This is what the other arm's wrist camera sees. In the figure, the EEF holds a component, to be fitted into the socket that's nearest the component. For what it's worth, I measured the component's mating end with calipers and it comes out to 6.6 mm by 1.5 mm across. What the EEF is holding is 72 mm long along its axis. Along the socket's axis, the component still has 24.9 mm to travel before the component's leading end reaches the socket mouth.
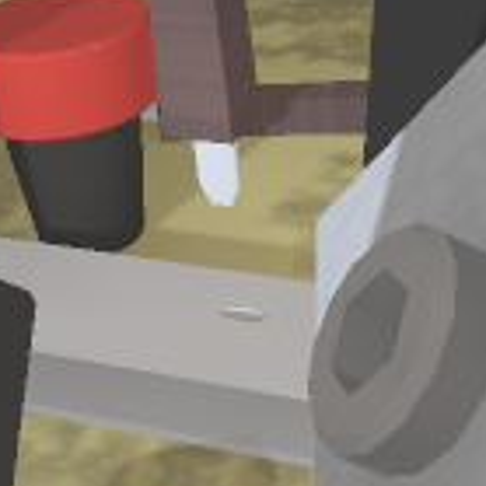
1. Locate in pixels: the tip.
[222, 203]
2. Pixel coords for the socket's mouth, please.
[243, 314]
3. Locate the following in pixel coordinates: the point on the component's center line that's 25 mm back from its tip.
[203, 43]
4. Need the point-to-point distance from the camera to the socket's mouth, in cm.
19.2 cm
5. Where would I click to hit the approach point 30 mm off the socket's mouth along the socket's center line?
[222, 147]
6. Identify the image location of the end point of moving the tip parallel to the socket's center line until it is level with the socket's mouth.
[240, 344]
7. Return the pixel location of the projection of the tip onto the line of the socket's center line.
[226, 177]
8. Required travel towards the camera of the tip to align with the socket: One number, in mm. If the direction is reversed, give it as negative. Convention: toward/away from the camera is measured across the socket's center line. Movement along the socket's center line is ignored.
-7.8
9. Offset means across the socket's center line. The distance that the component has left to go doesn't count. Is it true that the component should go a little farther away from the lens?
Yes
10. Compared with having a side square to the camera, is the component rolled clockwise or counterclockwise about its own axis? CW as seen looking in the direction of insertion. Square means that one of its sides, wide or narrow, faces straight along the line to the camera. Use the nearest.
clockwise
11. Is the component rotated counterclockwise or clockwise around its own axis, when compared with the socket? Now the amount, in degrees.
Unclear from this view: probably between 17° clockwise and 18° counterclockwise. A closer look or another angle would help.
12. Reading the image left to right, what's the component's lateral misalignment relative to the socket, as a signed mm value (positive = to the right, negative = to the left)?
-1.0 mm
